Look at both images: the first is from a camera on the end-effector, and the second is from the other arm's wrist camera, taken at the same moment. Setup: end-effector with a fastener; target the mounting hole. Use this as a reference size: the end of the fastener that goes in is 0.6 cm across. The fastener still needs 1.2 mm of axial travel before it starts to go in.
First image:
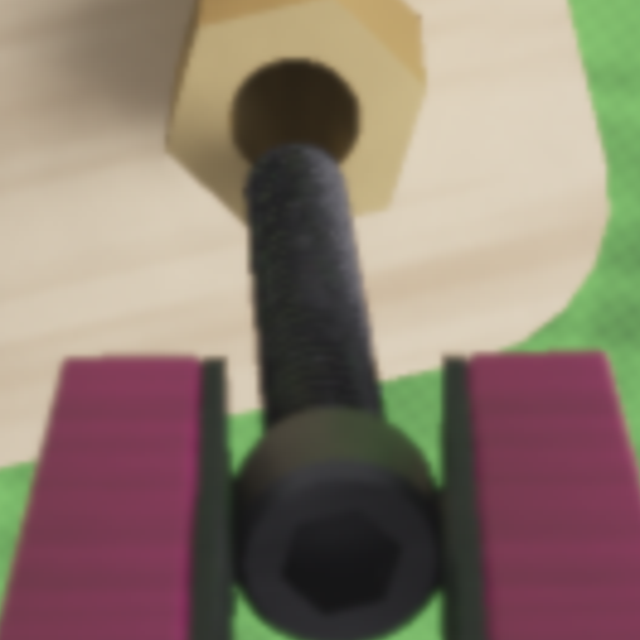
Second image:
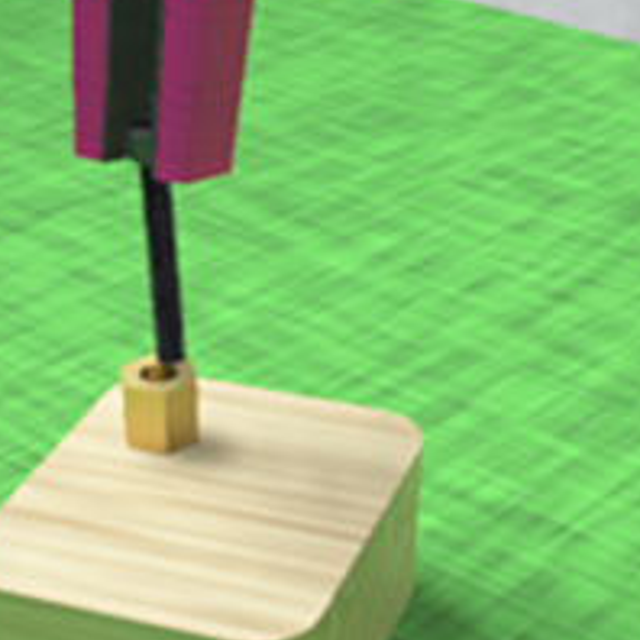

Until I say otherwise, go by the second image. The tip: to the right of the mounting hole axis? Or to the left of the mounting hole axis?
Right
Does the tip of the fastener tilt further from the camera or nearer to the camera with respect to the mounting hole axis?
Nearer
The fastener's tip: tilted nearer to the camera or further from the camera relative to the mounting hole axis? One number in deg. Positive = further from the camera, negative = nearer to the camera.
-2
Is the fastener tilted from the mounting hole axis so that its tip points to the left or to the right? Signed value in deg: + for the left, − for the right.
-2
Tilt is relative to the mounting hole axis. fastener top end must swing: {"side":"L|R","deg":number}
{"side":"R","deg":2}
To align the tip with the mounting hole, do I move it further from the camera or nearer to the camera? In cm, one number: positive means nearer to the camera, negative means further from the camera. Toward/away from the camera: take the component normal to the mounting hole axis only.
+0.3
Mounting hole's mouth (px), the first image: [295, 119]
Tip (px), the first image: [295, 190]
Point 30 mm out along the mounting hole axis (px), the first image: [290, 342]
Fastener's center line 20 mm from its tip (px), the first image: [313, 337]
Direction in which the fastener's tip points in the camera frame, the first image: [-0.05, -0.37, 0.93]
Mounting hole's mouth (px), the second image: [158, 373]
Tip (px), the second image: [171, 359]
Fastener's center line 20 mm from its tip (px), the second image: [162, 254]
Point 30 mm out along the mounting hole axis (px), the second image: [151, 215]
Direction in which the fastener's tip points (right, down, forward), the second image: [0.05, 0.82, 0.58]
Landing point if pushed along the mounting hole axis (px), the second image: [171, 365]
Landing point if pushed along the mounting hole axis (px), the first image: [295, 182]
